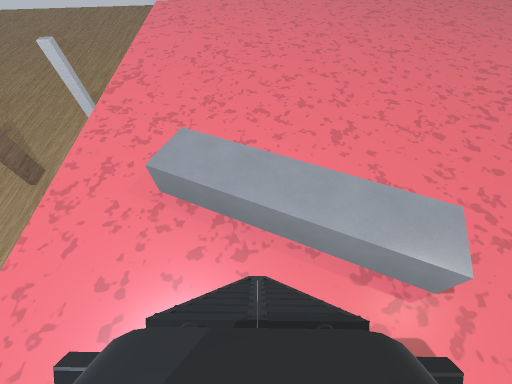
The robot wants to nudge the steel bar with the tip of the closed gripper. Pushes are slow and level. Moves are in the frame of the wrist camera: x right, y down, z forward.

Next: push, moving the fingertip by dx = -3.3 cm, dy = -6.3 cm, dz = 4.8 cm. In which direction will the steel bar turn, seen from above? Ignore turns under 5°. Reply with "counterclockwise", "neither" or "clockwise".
clockwise
